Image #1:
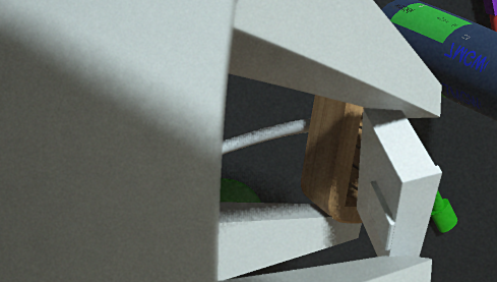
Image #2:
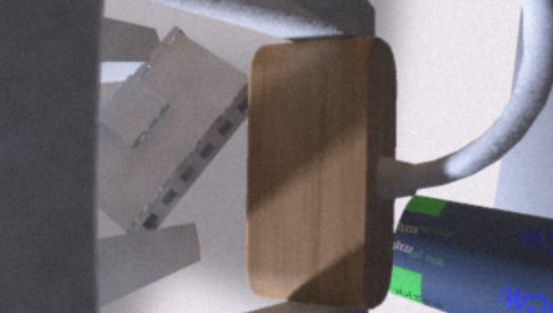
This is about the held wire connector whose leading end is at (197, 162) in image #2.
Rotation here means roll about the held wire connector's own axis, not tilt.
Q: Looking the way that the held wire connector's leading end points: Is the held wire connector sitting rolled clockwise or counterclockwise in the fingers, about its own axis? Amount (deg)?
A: 24 degrees counterclockwise
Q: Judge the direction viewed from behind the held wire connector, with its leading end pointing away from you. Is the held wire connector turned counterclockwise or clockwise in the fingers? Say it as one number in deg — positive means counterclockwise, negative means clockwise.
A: 24
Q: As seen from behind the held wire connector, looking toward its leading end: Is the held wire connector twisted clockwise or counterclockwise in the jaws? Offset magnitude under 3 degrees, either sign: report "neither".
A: counterclockwise
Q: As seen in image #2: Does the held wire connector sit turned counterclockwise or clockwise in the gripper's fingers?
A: clockwise
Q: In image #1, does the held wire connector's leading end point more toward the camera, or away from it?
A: away
